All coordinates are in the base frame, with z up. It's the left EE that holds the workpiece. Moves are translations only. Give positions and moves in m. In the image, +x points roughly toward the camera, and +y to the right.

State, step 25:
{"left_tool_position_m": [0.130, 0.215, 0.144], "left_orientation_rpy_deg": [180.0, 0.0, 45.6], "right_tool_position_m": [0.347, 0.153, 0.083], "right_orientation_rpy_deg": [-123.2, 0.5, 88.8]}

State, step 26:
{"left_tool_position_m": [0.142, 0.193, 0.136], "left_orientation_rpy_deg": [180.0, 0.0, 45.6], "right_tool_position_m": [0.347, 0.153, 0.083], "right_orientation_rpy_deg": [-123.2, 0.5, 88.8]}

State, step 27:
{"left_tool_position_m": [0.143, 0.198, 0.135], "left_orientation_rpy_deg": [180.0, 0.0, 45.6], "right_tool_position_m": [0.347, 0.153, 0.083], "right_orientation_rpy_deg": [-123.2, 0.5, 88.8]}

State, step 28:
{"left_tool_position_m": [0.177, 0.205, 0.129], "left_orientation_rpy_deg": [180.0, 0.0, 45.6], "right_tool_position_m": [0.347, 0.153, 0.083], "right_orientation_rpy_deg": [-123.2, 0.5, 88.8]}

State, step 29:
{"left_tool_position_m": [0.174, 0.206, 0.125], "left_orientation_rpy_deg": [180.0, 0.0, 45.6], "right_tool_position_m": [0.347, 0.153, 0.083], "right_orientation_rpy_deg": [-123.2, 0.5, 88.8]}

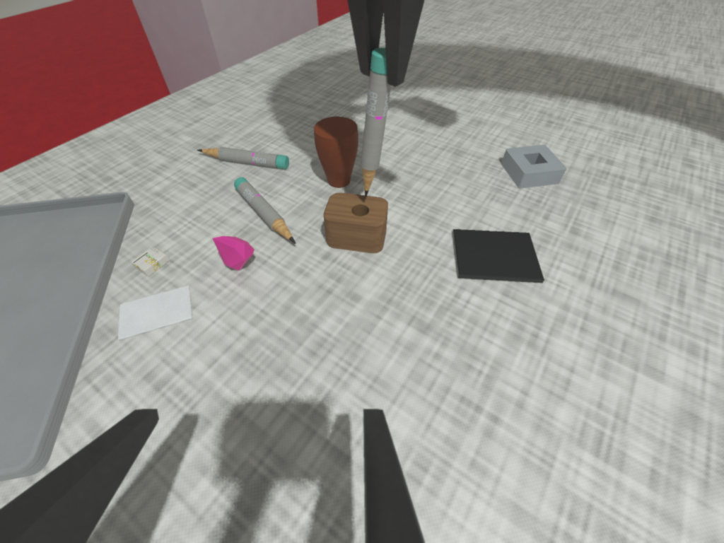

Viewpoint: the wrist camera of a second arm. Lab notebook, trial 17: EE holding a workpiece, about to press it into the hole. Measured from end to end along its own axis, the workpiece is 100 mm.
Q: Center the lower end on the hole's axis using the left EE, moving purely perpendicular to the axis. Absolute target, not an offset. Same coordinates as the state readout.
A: [0.179, 0.202, 0.125]
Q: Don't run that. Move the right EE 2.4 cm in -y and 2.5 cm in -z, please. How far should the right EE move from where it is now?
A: [0.000, -0.024, -0.025]
